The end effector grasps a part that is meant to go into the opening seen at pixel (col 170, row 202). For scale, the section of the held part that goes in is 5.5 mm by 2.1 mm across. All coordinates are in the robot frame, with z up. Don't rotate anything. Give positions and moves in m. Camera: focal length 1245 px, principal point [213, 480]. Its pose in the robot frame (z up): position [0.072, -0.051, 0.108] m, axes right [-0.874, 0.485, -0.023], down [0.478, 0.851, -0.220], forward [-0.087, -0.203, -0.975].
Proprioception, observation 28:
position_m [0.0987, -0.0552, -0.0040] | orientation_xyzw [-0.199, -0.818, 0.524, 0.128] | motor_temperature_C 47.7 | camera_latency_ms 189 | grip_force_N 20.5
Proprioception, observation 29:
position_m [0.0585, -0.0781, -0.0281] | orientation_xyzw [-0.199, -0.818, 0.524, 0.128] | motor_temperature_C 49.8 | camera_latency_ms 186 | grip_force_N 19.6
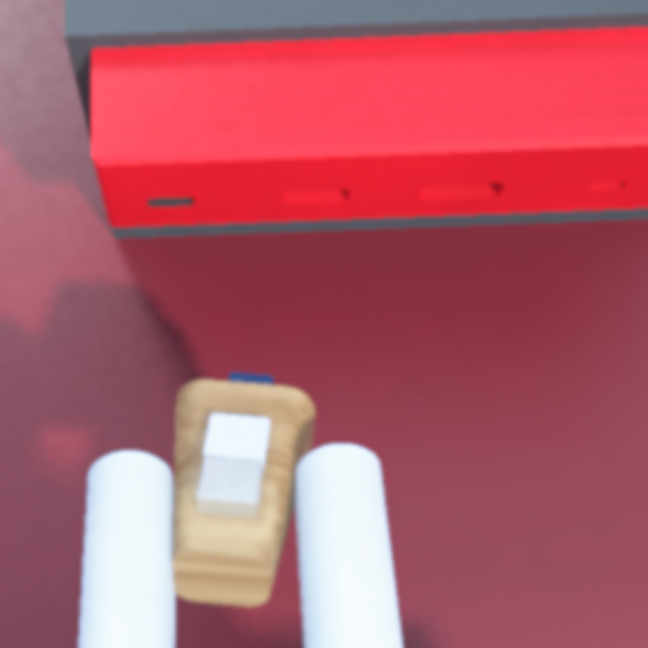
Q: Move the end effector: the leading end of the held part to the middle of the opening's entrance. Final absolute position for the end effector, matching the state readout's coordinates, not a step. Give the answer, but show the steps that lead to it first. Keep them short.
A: Now at [0.0585, -0.0781, -0.0281]
Move by [-0.0020, -0.0238, 0.0036]
x: 0.0585 - 0.0020 = 0.0565
y: -0.0781 - 0.0238 = -0.1019
z: -0.0281 + 0.0036 = -0.0245
=> [0.0565, -0.1019, -0.0245]
